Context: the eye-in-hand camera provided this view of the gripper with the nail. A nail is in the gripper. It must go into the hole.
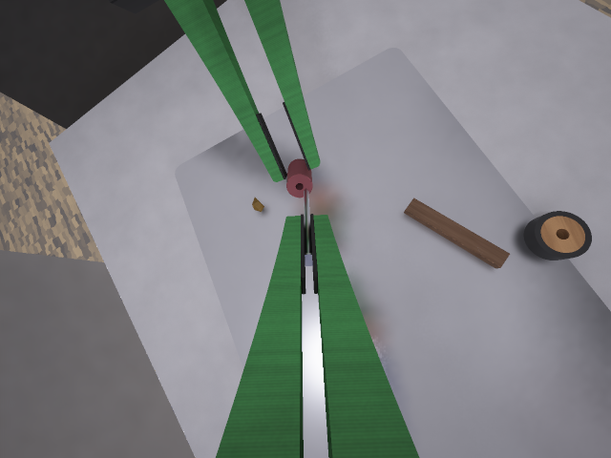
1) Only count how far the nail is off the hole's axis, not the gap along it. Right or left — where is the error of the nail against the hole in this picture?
Right
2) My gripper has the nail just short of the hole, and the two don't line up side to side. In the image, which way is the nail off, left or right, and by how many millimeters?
Right, 3.7 mm
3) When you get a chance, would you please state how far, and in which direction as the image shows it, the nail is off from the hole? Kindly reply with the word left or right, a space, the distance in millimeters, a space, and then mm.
right 3.7 mm
